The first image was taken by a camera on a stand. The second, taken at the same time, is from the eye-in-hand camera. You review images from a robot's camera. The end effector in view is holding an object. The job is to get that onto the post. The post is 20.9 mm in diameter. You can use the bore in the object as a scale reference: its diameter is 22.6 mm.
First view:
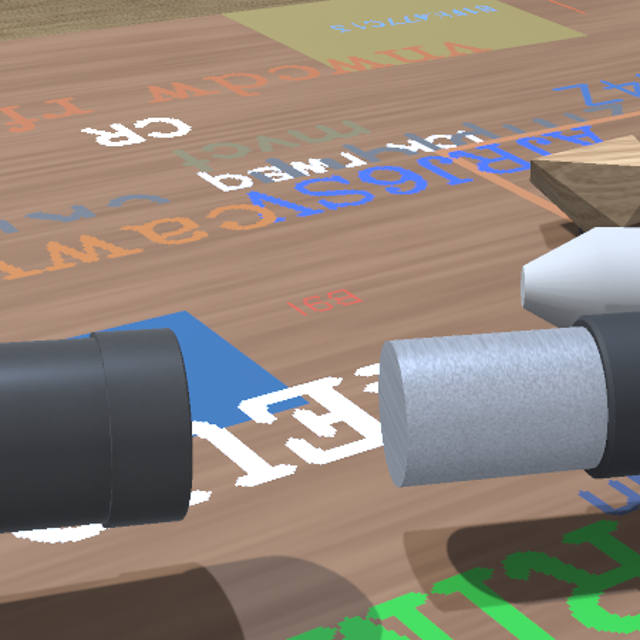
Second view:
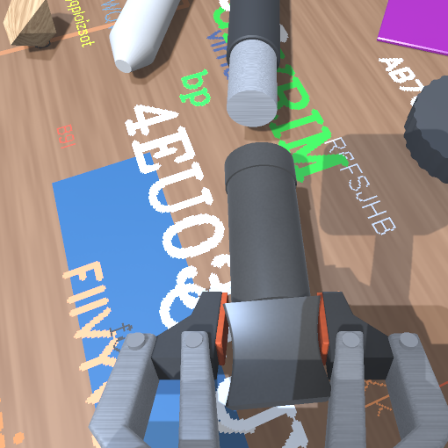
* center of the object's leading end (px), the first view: (175, 423)
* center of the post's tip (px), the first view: (392, 413)
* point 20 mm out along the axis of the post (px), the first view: (249, 426)
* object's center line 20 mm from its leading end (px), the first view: (18, 436)
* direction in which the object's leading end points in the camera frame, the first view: [0.92, -0.05, 0.40]
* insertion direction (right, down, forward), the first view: [0.95, -0.06, 0.30]
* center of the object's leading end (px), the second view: (259, 165)
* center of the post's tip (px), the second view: (251, 109)
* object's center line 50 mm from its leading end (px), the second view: (270, 292)
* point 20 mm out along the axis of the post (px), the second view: (250, 148)
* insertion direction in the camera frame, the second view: [0.00, -0.91, 0.42]
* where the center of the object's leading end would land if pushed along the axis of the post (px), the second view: (260, 103)
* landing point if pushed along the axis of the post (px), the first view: (397, 405)

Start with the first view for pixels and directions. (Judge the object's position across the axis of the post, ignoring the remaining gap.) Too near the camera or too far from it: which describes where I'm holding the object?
Too near the camera.

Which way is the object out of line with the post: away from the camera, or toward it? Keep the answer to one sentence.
It is out of line toward the camera.

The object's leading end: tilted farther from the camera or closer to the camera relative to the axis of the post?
farther

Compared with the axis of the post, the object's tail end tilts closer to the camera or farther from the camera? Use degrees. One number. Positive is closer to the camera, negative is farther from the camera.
+6

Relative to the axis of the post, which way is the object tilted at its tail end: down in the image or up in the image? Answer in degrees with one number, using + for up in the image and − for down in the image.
0
